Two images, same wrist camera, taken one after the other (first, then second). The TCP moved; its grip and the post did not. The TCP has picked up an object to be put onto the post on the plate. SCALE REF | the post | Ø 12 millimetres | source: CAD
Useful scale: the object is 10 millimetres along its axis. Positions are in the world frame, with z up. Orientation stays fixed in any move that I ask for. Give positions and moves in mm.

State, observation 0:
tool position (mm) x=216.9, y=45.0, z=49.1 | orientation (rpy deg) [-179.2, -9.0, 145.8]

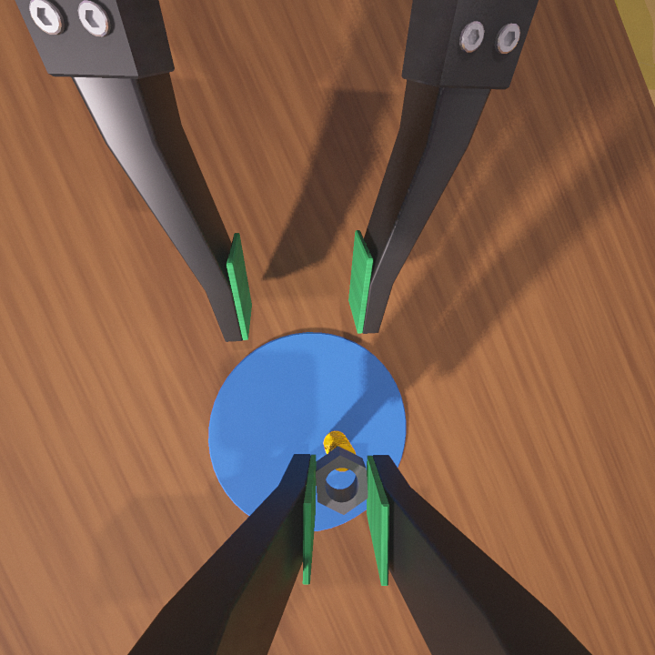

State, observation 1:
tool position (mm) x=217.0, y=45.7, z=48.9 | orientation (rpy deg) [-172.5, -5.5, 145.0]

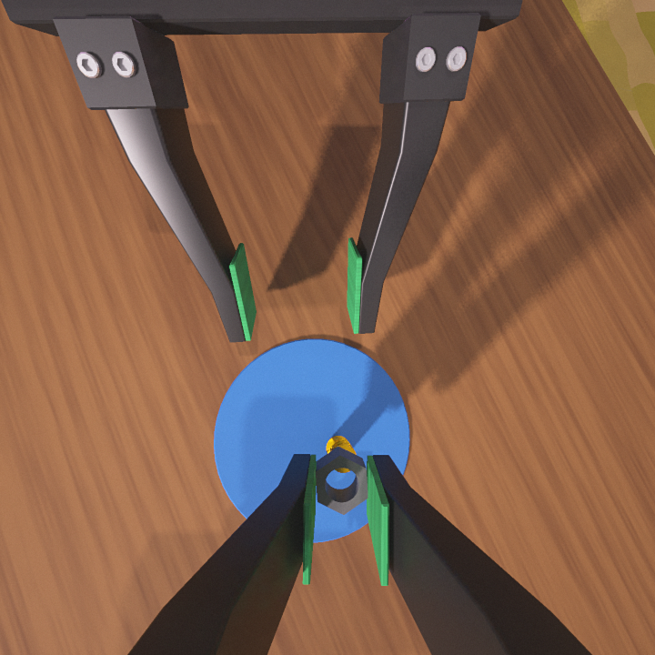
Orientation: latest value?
[-172.5, -5.5, 145.0]
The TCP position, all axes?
x=217.0, y=45.7, z=48.9
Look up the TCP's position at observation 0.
x=216.9, y=45.0, z=49.1
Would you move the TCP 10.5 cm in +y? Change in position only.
x=0.0, y=105.0, z=0.0
